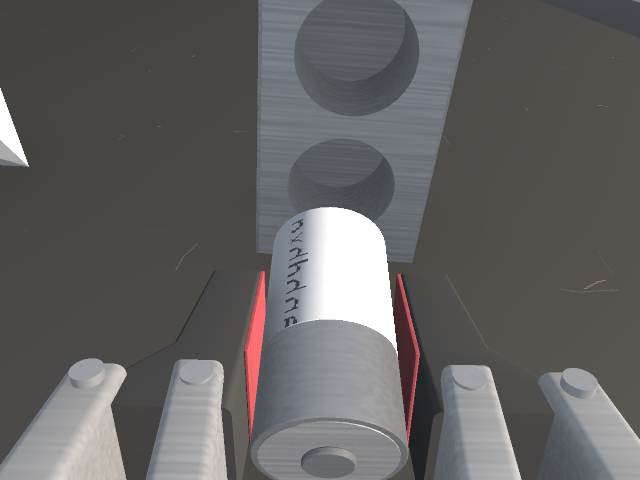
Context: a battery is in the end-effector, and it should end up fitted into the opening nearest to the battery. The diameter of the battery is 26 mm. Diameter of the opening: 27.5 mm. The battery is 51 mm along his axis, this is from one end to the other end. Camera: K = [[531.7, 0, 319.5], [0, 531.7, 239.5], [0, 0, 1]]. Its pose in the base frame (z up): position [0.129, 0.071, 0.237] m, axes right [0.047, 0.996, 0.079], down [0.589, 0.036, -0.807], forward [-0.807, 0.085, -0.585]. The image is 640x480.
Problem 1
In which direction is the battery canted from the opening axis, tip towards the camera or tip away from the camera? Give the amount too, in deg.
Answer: 6° towards
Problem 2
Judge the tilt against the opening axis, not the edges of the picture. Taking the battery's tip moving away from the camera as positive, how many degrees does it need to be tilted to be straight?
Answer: 6°
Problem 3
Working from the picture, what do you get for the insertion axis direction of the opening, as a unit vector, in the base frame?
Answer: [-1.00, 0.05, 0.00]
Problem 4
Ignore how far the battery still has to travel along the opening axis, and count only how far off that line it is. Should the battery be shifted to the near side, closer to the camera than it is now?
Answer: Yes
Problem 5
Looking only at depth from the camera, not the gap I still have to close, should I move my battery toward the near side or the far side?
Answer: Toward the near side.
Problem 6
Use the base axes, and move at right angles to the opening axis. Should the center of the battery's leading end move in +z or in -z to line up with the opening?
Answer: +z
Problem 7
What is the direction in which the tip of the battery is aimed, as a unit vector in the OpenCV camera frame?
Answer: [0.01, -0.67, 0.74]
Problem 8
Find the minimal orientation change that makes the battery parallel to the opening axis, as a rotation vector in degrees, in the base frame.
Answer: [0, -6, 0]
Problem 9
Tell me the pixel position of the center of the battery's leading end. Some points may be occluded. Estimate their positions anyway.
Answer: (329, 249)
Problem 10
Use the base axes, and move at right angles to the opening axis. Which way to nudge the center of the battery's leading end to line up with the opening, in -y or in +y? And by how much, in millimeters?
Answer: 2.7 mm +y
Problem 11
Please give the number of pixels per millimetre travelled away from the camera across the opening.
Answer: 3.4
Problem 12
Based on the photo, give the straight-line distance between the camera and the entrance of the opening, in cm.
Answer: 13.7 cm
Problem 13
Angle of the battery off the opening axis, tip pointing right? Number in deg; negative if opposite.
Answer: 1
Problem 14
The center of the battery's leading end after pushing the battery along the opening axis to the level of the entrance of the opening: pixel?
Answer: (328, 206)
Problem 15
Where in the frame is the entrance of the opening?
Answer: (340, 187)
